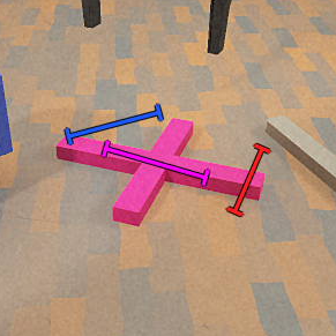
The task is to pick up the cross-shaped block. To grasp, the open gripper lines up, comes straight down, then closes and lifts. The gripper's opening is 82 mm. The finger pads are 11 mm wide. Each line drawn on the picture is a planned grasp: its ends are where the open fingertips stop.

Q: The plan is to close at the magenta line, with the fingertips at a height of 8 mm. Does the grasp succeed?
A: No
